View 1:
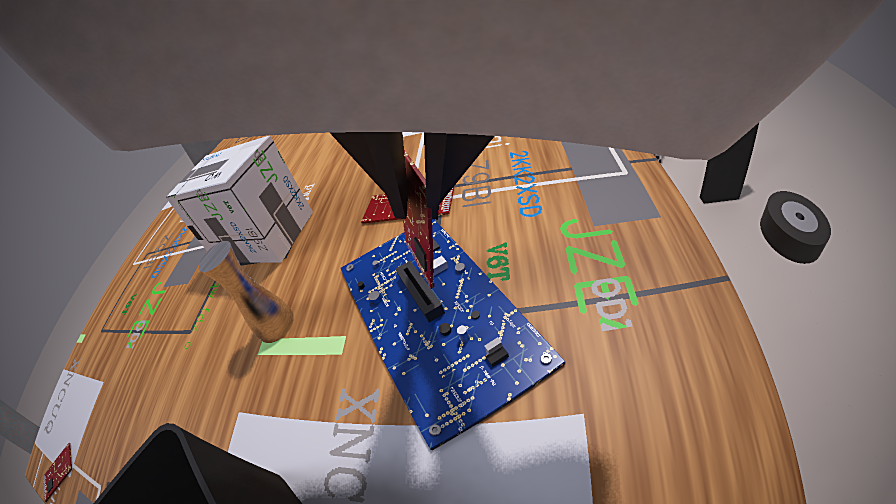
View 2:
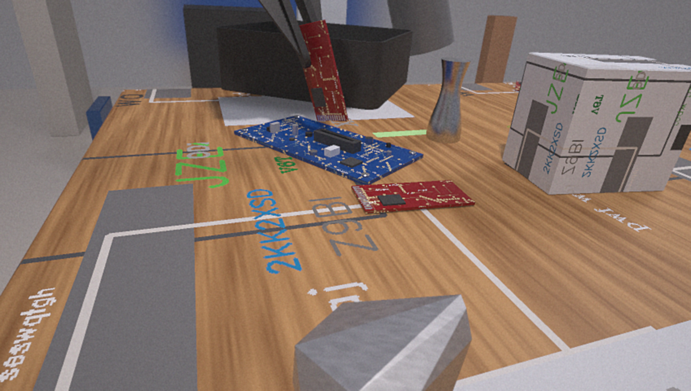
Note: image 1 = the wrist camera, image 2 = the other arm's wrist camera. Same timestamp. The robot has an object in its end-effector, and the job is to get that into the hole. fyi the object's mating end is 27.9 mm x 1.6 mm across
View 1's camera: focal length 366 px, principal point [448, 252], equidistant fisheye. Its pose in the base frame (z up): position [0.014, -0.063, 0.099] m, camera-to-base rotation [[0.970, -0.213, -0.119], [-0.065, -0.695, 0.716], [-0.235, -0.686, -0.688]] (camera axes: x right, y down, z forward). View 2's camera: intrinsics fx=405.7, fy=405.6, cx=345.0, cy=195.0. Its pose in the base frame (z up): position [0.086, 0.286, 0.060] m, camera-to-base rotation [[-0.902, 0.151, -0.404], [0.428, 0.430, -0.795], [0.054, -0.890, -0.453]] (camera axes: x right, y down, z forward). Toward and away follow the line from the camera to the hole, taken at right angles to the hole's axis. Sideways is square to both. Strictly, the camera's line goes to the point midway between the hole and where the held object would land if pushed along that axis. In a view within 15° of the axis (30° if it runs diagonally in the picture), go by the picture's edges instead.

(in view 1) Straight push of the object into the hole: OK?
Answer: No. Tilt the object's top 10° to the left and 13° away from the viewer, pivoting on its lower end. Twist it 3° anticlockwise, as seen from its top. Move the object 5.1 mm to the left. Then push it straight in.
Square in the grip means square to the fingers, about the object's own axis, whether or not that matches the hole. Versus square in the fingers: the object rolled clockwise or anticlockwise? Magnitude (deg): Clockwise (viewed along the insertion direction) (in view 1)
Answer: anticlockwise, 27°
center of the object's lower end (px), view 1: [419, 265]
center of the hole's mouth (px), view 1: [416, 285]
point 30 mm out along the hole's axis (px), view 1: [395, 240]
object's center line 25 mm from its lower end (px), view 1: [416, 229]
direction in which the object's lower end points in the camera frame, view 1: [-0.01, 0.60, 0.80]
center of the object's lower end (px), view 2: [332, 120]
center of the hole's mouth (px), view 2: [337, 135]
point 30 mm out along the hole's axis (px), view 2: [339, 90]
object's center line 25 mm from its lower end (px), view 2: [322, 82]
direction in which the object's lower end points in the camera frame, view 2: [0.23, 0.88, 0.41]
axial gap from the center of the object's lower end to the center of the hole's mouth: 11.1 mm
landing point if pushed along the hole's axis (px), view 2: [331, 137]
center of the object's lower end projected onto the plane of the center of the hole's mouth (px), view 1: [426, 280]
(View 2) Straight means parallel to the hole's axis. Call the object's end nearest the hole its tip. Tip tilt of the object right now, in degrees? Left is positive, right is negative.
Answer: -16°
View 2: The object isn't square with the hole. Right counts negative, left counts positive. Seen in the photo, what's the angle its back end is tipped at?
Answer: 16°
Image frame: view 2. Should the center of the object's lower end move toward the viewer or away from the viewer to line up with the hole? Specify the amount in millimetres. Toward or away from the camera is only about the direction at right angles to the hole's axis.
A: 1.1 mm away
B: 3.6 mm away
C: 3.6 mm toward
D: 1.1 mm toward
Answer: B
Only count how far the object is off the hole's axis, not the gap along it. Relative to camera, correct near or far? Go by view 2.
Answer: Far
